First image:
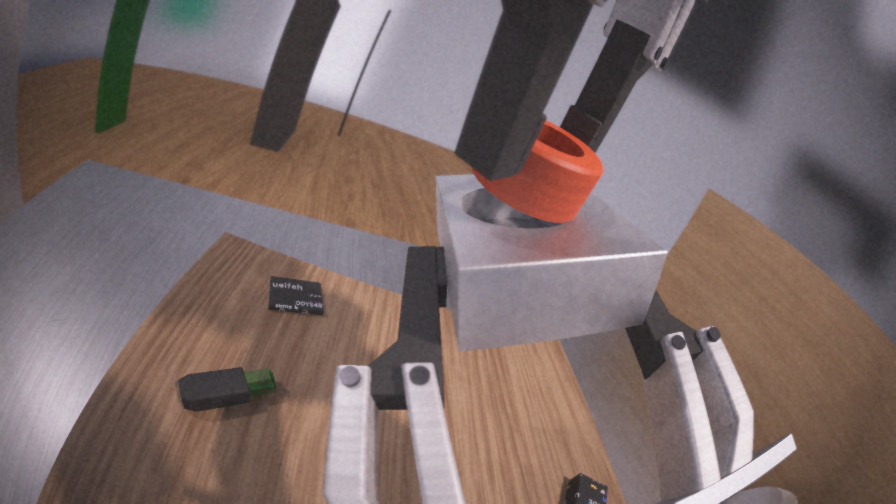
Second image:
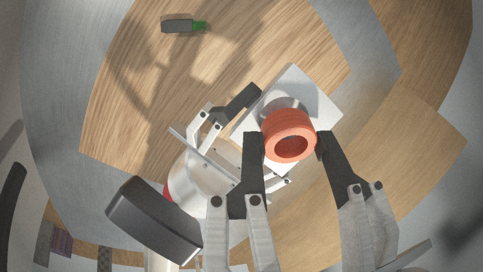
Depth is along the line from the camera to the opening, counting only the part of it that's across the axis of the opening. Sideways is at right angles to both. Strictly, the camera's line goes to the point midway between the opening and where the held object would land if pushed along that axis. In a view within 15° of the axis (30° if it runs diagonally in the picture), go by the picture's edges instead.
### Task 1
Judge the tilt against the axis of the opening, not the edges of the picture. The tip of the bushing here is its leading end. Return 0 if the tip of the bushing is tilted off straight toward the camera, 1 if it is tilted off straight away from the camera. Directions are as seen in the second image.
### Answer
0
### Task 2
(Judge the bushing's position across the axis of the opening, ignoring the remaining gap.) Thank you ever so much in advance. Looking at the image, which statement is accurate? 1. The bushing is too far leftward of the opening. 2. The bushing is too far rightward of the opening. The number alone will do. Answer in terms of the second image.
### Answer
1
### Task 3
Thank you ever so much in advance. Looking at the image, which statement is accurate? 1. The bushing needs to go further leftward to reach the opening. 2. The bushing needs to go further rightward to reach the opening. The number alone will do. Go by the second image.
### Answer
2
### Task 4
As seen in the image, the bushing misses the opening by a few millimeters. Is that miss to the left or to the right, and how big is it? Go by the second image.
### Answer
To the left, 1 mm
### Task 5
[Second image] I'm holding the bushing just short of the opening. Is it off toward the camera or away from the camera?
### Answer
It's off away from the camera.
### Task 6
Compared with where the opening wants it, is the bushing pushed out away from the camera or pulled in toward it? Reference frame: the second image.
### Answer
Pushed out
